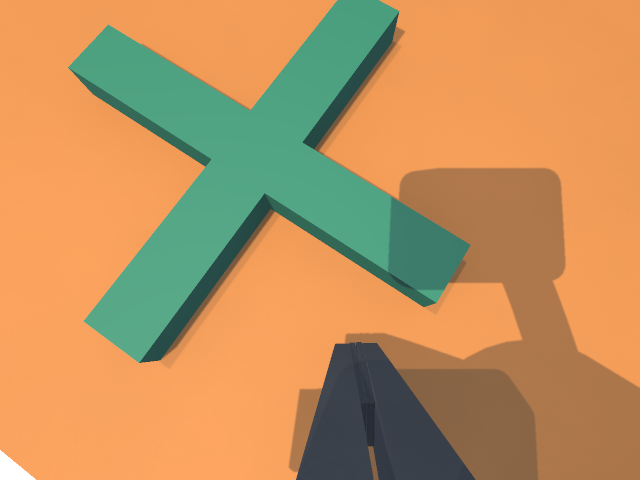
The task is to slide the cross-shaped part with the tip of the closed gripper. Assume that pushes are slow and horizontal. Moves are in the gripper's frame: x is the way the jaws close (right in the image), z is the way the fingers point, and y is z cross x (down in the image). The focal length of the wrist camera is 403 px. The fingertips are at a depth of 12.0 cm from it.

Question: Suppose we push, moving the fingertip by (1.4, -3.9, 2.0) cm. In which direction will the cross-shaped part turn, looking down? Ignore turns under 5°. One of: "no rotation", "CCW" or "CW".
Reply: CCW
